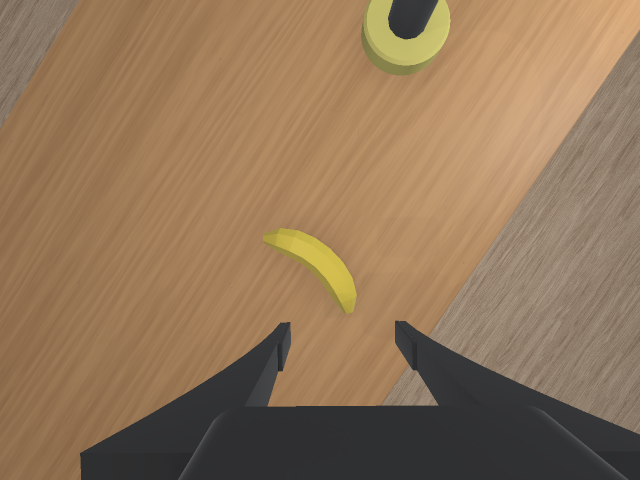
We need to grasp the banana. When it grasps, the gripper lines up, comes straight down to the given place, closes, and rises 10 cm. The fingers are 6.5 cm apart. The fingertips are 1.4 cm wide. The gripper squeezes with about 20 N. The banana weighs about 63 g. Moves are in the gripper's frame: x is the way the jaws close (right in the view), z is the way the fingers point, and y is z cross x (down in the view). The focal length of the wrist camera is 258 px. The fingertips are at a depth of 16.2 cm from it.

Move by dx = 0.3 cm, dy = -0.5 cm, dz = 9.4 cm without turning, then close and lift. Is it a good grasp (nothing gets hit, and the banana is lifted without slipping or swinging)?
No.

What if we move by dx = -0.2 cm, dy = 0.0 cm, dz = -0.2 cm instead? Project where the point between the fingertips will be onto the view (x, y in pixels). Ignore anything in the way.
(339, 333)

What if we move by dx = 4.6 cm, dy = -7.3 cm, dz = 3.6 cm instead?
(398, 217)

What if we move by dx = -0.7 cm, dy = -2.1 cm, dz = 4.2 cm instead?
(329, 286)

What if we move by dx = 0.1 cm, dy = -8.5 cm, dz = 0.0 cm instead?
(342, 196)
